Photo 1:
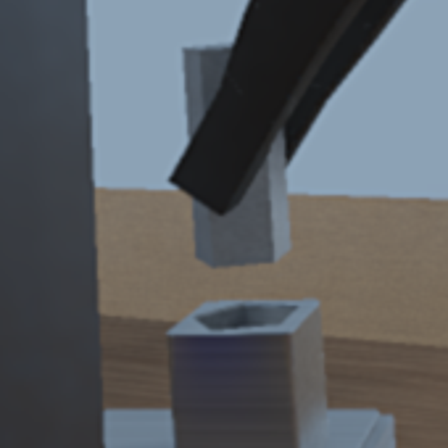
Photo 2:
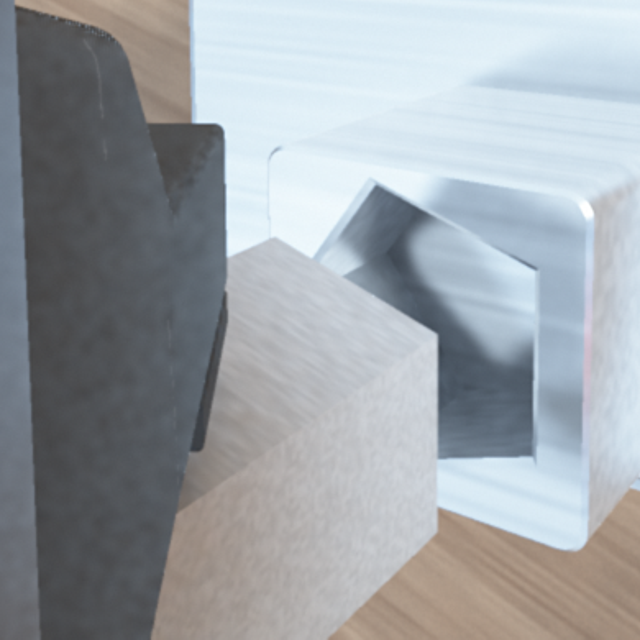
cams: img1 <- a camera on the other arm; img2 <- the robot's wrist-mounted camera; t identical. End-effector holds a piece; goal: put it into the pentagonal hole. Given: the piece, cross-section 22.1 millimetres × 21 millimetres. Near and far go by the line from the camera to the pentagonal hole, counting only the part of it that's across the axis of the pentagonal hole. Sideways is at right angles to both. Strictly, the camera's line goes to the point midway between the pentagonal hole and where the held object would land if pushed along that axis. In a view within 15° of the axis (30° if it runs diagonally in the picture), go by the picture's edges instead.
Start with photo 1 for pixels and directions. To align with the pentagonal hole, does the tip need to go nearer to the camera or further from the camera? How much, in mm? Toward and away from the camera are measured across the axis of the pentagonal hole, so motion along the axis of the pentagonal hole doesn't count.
0.3 mm nearer
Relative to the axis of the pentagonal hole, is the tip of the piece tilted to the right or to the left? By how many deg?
0°
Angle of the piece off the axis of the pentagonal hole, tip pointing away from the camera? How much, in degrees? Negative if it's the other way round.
0
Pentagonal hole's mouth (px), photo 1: (245, 315)
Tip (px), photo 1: (243, 256)
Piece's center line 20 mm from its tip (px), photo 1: (238, 169)
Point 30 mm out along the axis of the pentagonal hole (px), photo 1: (238, 185)
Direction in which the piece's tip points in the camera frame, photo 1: [0.06, 1.00, -0.01]
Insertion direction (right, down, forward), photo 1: [0.06, 1.00, -0.01]
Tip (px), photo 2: (318, 397)
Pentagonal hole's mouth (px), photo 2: (413, 337)
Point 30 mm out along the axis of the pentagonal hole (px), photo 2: (156, 507)
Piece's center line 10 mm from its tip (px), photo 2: (228, 457)
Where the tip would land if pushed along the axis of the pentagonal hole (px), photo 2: (415, 333)
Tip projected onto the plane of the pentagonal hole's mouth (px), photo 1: (247, 315)
